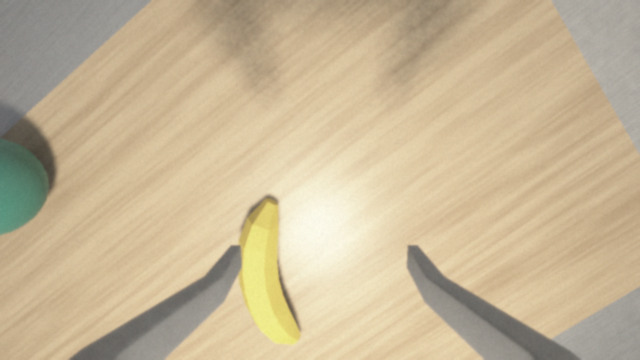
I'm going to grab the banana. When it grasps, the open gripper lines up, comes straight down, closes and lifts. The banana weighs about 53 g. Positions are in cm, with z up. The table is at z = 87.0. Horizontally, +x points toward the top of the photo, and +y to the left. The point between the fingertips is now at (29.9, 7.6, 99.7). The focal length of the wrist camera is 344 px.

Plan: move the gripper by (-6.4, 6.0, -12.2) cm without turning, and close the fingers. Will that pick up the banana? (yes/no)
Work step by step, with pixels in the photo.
Open fingertips: (206, 264) and (289, 264)
Their height above the table: 0.4 cm
Way in: clear.
The fingers overlap it by 2.2 cm from their tips.
Width at the pads: 3.1 cm
Once gripped, the pads press on it head-on.
Weight: about 53 g
Center of mass: (264, 280), 1.1 cm horizontally from the middle of where it's gripped
The pads can hold that.
Answer: yes
